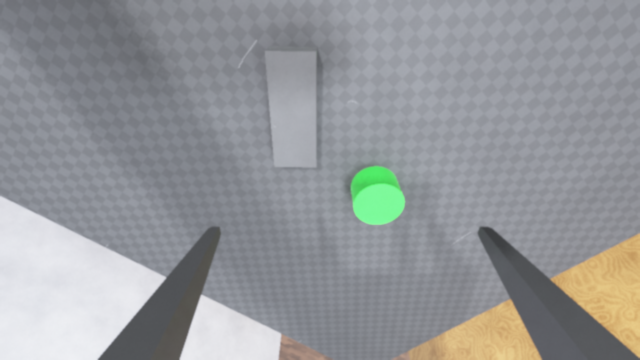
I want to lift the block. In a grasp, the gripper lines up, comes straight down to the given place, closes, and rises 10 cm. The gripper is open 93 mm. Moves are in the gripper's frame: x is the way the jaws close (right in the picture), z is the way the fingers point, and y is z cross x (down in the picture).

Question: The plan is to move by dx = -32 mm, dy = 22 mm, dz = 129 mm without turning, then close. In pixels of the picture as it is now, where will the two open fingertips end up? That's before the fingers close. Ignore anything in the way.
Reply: [230, 135] and [354, 135]

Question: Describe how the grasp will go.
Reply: The fingers miss it, and close on air.
